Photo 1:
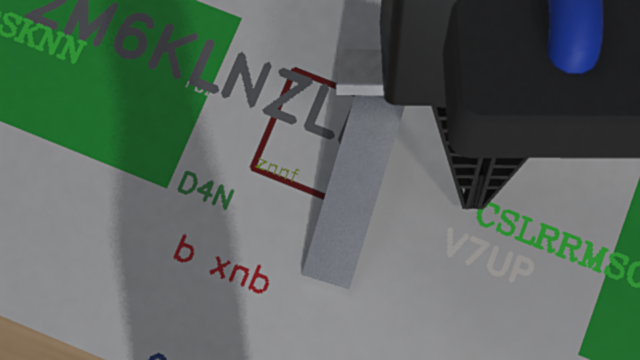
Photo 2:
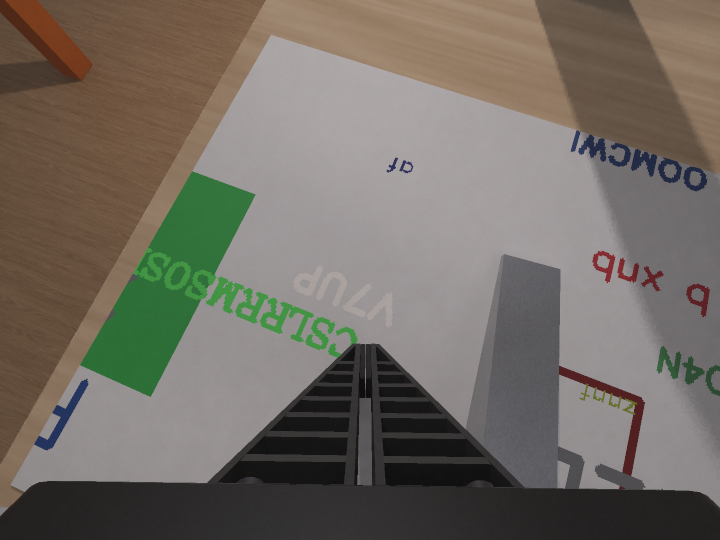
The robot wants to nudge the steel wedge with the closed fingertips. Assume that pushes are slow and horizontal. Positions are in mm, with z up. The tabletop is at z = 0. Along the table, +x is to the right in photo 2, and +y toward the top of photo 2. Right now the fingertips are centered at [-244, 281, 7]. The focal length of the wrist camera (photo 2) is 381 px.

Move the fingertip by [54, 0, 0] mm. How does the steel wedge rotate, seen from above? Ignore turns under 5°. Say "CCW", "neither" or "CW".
CW

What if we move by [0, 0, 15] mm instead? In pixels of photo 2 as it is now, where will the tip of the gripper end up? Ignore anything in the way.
[365, 349]

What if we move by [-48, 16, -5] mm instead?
[241, 311]

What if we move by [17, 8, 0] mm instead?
[412, 331]

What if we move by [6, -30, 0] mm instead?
[382, 443]

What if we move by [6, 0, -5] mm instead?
[382, 353]
